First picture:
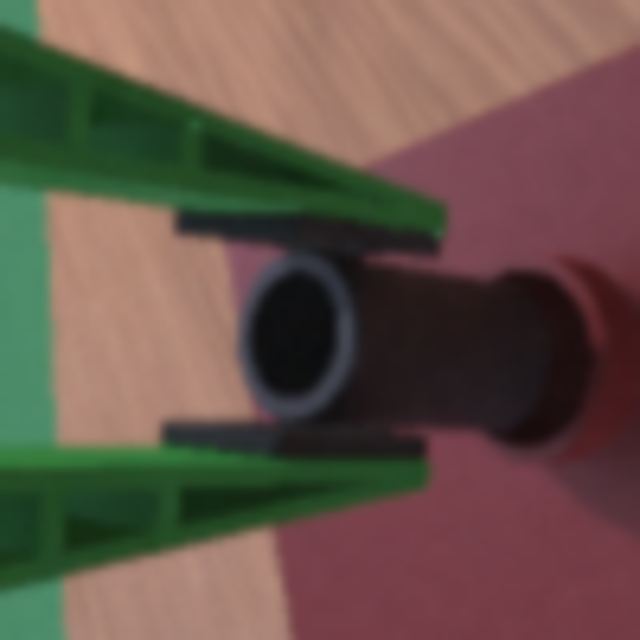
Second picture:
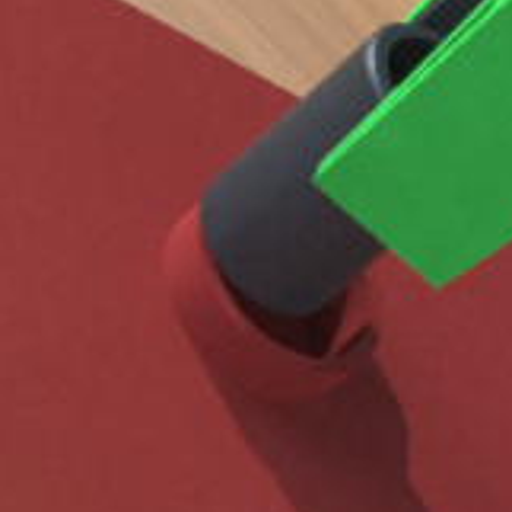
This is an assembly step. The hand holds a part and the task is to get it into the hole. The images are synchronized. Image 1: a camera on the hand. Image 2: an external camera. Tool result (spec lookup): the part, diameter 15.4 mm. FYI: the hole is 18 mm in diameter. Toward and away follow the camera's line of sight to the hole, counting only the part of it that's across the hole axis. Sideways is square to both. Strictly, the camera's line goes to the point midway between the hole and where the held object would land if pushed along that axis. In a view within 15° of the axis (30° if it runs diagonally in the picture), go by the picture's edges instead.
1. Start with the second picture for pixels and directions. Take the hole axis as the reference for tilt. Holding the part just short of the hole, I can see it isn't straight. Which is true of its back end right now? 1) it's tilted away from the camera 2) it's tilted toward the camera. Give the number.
1

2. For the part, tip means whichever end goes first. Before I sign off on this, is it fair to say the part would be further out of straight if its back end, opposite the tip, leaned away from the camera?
Yes

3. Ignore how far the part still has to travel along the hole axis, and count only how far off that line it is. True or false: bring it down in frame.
True

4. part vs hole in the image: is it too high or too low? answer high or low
high

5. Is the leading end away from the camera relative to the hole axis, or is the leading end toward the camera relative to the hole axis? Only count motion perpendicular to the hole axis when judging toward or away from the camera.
Toward

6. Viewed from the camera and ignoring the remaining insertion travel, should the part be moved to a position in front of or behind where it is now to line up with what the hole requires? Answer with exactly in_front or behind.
behind
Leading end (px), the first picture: (489, 356)
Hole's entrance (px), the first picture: (521, 358)
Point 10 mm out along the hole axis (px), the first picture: (453, 357)
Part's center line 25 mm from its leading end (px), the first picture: (303, 336)
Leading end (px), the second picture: (266, 243)
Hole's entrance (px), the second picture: (292, 272)
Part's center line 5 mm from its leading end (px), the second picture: (298, 215)
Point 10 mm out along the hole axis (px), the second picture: (354, 219)
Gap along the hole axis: 0.6 mm
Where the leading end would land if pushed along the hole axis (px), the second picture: (262, 246)
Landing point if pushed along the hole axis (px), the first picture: (493, 356)

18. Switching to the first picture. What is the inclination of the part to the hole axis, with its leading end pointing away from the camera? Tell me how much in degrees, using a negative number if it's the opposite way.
+0.3
